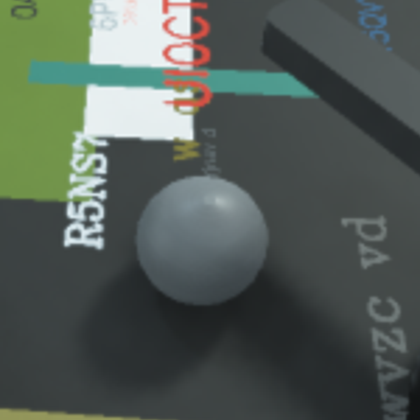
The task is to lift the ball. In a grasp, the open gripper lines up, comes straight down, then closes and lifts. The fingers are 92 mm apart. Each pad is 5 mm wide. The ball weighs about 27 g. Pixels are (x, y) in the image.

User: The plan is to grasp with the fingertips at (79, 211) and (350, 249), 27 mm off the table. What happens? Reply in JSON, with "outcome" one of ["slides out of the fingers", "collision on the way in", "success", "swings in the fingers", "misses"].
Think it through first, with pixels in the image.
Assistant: Way in: clear.
The fingers overlap it by 17 mm from their tips.
Width at the pads: 42 mm
Once gripped, the pads press on it about 10° from head-on.
Weight: about 27 g
Center of mass: (201, 240), 1 mm horizontally from the middle of where it's gripped
The pads can hold that.
Answer: {"outcome": "success"}
